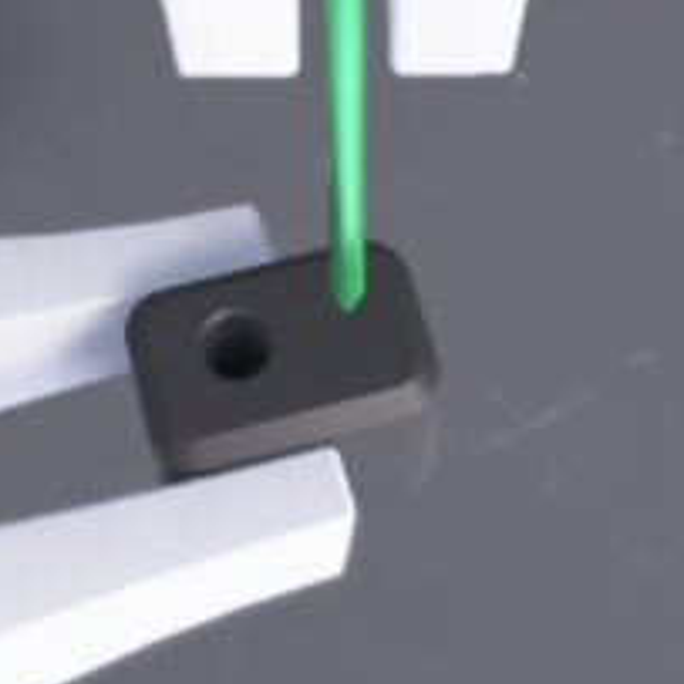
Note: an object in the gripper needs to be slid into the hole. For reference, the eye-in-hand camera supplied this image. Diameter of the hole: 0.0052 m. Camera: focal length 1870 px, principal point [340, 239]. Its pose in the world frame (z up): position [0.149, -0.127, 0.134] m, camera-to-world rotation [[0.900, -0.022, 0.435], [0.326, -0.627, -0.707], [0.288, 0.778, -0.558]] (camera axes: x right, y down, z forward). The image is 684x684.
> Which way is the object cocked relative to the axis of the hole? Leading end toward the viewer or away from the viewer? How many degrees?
1.9° toward
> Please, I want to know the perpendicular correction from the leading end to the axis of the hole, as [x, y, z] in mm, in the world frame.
[-7.5, -2.9, -1.8]
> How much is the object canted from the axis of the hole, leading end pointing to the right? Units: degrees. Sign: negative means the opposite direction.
-0.4
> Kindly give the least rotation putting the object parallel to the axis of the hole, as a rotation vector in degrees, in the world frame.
[2, 1, 1]
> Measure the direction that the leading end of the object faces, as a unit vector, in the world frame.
[0.38, -0.92, -0.12]
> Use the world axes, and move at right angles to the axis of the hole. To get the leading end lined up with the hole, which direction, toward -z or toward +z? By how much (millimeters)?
2 mm -z
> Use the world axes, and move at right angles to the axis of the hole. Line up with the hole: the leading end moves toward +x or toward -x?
-x
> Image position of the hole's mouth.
[236, 344]
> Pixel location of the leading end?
[347, 310]
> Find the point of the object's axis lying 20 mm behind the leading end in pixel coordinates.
[345, 168]
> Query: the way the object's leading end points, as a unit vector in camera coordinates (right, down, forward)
[0.01, 0.47, 0.88]
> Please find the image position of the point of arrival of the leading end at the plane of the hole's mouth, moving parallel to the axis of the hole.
[347, 335]
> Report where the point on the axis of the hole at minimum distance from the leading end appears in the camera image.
[232, 319]
